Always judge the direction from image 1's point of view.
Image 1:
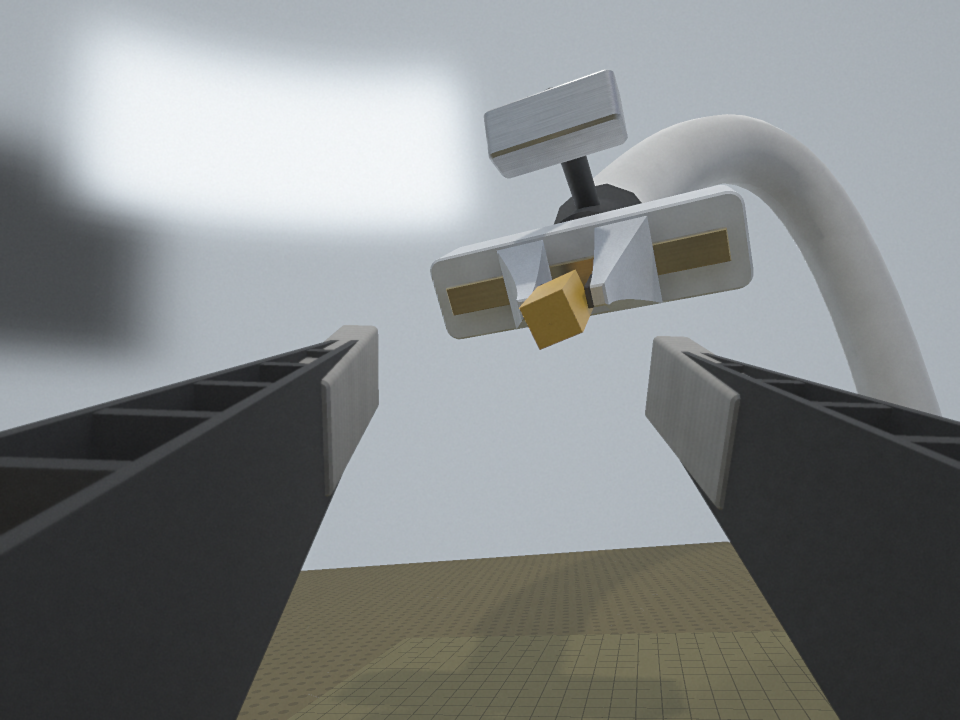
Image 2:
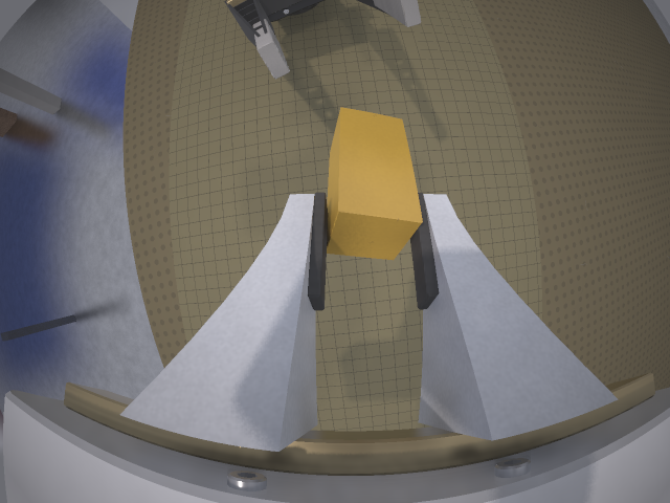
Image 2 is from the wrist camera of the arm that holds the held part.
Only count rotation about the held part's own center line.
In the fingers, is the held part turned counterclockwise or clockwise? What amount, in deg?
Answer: 13° counterclockwise
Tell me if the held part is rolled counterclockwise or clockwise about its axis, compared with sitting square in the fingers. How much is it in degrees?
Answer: 13° counterclockwise
